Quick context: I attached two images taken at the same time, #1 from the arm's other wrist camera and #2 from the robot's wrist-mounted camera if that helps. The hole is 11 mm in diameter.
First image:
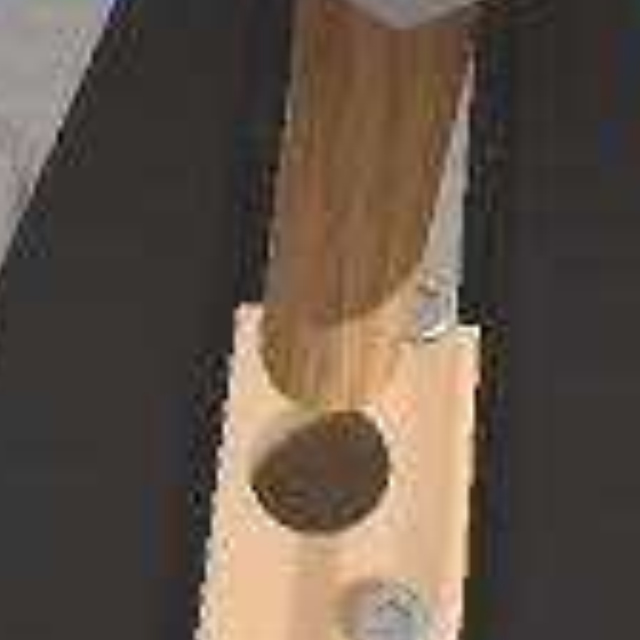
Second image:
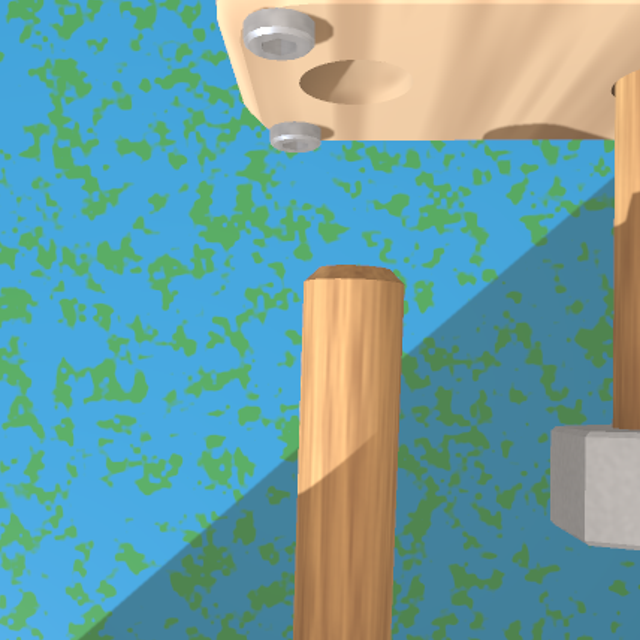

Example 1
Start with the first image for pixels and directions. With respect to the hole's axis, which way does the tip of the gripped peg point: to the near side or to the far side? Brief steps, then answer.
Tip at (329, 352)
50 mm back along its center line: (382, 37)
If it were straight, that would be at (348, 66)
The difference has a component of 31.6 px to the far side
At about 16.24 px/mm, that's 31.6 / 16.24 = 1.9 mm
Its back end leans asin(1.9 / 50) = 2° that way, so its tip points to the near side
So: Near side
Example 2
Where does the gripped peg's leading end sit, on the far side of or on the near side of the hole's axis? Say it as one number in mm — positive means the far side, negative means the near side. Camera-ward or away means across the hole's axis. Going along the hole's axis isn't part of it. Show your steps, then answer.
The first image: tip at (329, 352), hole at (319, 466)
The second image: tip at (354, 269), hole at (356, 83)
Let g be the gap along the axis, d the offset away from the first image's camera, and s the offset to the right in the first image
s ≈ 0.2 mm
In the first image it looks 8.2 mm out along the axis: 0.29 g + 0.96 d = 8.2
In the second image it looks 17.3 mm out along the axis: 0.93 g + 0.36 d = 17.3
Solving: g = 17.3 mm, d = 3.3 mm
So: 3.3
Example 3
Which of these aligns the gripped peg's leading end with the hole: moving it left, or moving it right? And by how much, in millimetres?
0.2 mm left
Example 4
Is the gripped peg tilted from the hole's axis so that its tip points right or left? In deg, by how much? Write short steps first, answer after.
Tip at (329, 352)
50 mm back along its center line: (382, 37)
If it were straight, that would be at (348, 66)
The difference has a component of 32.4 px right
At about 17.81 px/mm, that's 32.4 / 17.81 = 1.8 mm
Its back end leans asin(1.8 / 50) = 2° that way, so its tip points left
So: 2 deg left
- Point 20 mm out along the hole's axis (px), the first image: (324, 385)
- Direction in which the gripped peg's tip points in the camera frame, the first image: [-0.03, 0.37, 0.93]
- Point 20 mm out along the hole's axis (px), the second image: (356, 292)
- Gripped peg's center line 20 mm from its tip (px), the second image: (347, 465)
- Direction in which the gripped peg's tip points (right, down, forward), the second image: [0.03, -1.00, -0.07]
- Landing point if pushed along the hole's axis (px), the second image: (354, 96)
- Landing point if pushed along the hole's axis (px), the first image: (324, 424)
